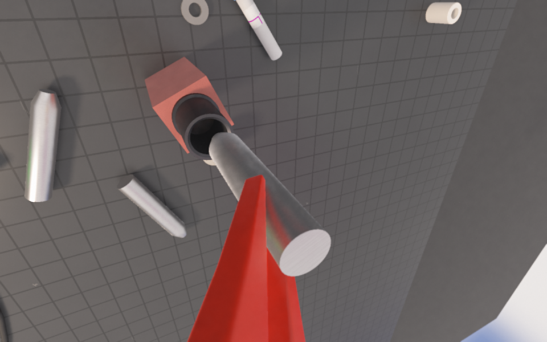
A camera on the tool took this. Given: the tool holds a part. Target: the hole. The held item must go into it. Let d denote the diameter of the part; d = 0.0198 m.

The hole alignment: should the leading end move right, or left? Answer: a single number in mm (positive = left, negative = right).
4.5
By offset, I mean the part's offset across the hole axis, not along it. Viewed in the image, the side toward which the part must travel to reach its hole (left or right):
Left
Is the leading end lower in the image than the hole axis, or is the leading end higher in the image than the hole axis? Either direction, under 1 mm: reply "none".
none
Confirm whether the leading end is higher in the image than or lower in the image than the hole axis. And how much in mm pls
0.0 mm
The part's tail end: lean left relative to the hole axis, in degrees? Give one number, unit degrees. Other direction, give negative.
-1
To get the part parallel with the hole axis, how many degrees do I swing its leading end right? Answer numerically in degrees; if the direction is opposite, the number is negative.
1
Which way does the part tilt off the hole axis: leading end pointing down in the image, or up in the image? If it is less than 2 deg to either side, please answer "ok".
ok
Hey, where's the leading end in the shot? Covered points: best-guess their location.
[220, 141]
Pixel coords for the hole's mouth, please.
[210, 137]
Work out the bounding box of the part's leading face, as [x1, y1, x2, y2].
[211, 132, 228, 149]
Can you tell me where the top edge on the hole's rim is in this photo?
[207, 119]
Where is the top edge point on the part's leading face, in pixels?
[219, 132]
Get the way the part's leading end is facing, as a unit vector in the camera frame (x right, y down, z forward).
[-0.43, -0.46, 0.78]
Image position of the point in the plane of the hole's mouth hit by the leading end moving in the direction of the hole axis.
[217, 136]
